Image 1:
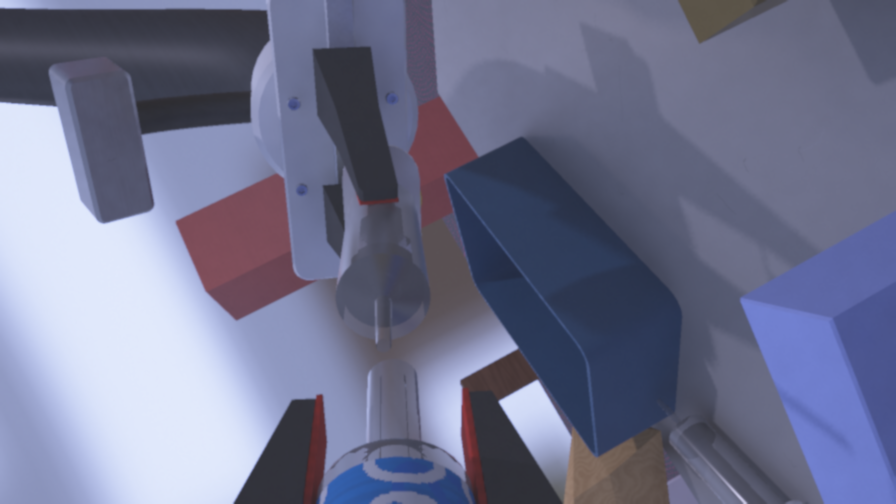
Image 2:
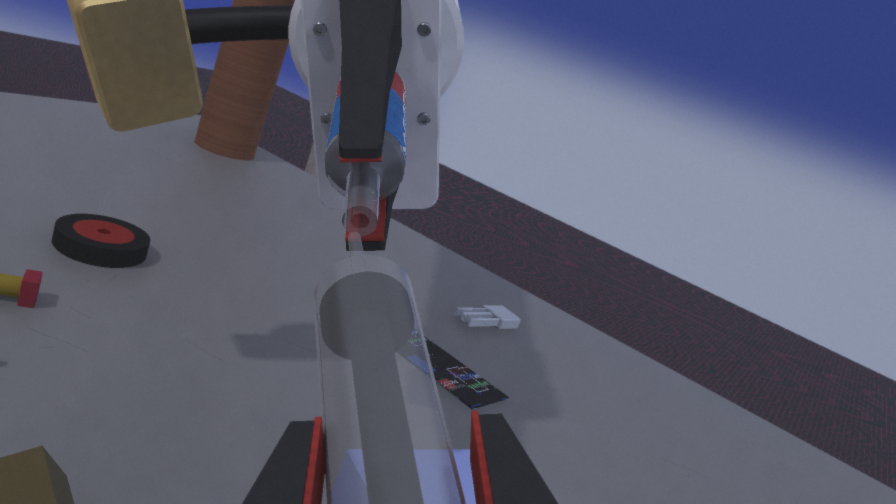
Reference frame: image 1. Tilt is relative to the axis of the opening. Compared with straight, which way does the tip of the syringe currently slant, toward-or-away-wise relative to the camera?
Toward the camera

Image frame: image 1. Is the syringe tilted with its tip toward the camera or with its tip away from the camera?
It's tilted 8° with its tip toward the camera.

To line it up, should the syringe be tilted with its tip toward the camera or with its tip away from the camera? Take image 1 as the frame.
Tilt it 8° with its tip away from the camera.

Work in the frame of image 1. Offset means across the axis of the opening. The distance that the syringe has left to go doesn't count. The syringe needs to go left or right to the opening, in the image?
Right

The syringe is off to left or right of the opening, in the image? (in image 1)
Left

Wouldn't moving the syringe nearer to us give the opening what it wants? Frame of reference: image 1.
No

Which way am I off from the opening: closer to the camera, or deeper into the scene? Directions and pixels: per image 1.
Closer to the camera.

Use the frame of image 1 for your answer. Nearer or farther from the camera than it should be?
nearer
